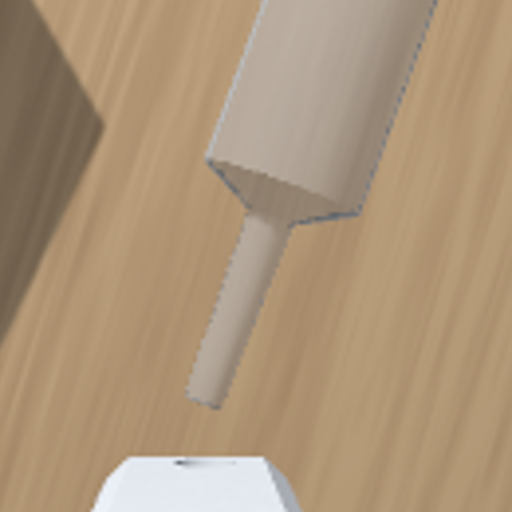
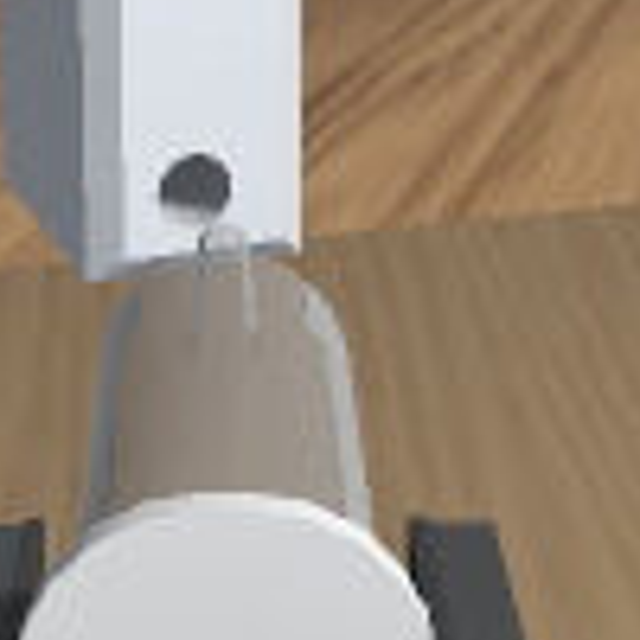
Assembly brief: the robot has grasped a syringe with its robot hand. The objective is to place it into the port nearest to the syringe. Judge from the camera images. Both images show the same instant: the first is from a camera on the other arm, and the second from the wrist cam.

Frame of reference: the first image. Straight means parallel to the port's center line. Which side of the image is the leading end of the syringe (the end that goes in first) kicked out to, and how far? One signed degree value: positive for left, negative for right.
20°

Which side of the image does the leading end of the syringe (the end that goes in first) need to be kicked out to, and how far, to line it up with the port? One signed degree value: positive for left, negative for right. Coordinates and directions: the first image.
-20°

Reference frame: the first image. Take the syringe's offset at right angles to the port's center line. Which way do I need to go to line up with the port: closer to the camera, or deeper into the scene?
Closer to the camera.

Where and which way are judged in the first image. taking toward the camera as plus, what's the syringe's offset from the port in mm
-2 mm
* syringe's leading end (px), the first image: (202, 402)
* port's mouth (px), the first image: (205, 462)
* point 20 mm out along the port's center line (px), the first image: (205, 248)
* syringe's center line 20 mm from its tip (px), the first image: (274, 206)
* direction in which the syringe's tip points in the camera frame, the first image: [-0.35, 0.94, -0.03]
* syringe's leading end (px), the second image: (223, 244)
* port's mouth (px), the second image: (195, 191)
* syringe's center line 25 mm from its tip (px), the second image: (224, 390)
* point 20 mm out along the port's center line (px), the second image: (295, 287)
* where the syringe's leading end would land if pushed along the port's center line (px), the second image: (198, 220)
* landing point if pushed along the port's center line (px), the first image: (202, 459)

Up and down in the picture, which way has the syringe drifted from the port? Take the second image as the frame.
Down

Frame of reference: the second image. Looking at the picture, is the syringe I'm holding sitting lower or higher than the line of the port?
lower
